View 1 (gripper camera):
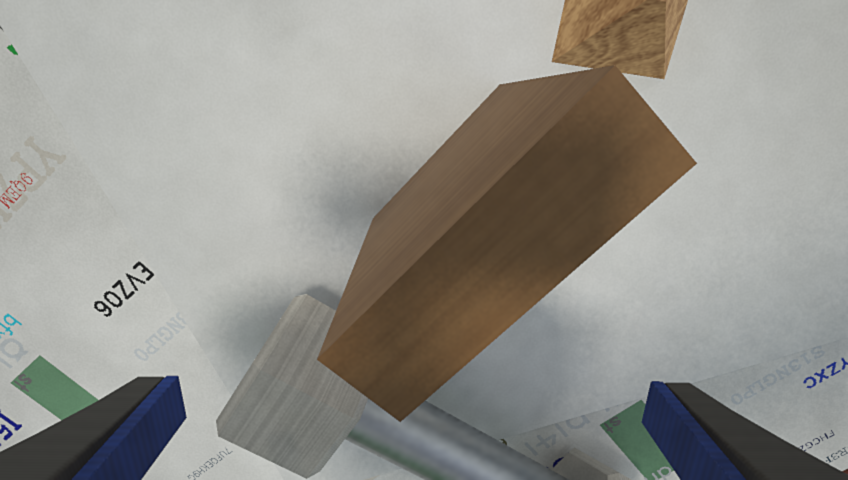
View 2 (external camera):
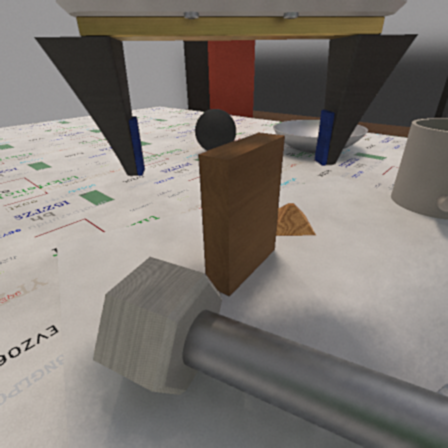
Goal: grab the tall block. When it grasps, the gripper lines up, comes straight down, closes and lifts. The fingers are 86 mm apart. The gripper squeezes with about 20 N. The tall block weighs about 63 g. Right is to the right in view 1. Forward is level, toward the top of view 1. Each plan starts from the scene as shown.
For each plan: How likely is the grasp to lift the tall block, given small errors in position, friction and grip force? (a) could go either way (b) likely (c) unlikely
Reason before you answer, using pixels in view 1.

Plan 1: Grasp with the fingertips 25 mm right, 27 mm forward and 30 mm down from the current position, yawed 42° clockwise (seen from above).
Open fingertips: (387, 82) and (639, 326)
Their height above the table: 53 mm
Way in: clear.
The fingers overlap it by 34 mm from their tips.
Width at the pads: 22 mm
Once gripped, the pads press on it head-on.
Weight: about 63 g
Center of mass: (464, 202), 8 mm horizontally from the middle of where it's gripped
The pads can hold that.
Answer: b

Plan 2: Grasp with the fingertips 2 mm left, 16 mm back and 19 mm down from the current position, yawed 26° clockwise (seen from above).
Open fingertips: (236, 329) and (557, 462)
Their height above the table: 64 mm
Way in: clear.
Between the pads: nothing. They close 8 mm to the side of it.
Answer: c
